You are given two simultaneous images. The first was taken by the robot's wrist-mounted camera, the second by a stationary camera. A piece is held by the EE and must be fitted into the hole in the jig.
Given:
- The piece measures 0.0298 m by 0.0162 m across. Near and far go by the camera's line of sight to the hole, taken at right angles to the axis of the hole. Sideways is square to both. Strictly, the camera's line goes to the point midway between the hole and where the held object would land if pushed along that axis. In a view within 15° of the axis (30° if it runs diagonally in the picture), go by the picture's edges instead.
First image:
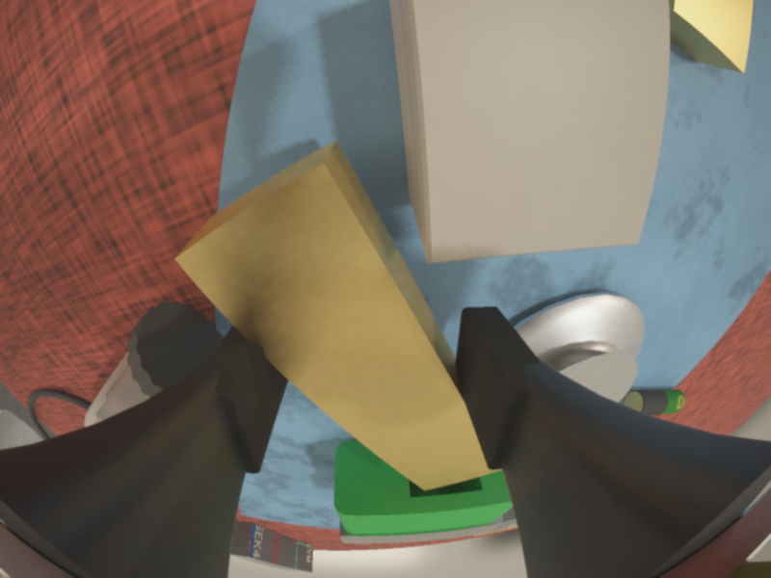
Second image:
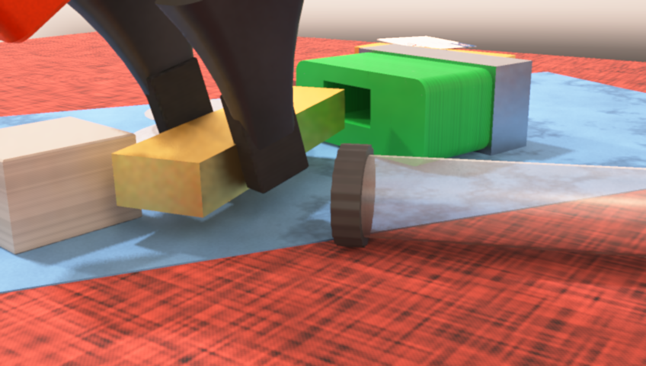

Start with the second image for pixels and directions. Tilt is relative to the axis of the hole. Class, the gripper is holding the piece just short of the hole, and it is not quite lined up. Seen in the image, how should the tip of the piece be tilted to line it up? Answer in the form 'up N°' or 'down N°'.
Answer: down 8°
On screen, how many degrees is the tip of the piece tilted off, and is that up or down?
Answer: 8°, up
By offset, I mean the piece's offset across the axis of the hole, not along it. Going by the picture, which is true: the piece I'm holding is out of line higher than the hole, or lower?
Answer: higher
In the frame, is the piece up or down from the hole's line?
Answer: It's up from the line in the frame.
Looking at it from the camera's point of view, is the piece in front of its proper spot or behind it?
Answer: behind
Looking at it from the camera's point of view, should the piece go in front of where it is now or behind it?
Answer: front
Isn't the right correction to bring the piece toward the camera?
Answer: Yes
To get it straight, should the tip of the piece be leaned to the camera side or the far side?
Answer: Lean it 26° to the camera side.
